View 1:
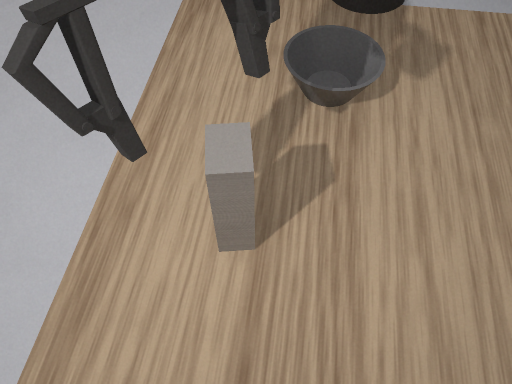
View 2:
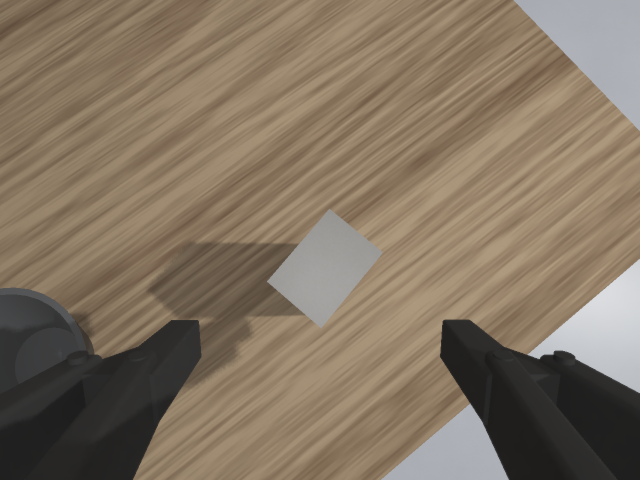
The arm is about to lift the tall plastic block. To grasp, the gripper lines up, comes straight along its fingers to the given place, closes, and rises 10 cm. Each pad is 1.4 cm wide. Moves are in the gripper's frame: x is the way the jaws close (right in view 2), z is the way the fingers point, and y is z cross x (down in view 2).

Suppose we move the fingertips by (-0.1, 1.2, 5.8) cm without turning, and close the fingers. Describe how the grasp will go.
It slips out as the fingers close.

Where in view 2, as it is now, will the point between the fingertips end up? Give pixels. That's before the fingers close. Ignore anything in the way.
(317, 308)
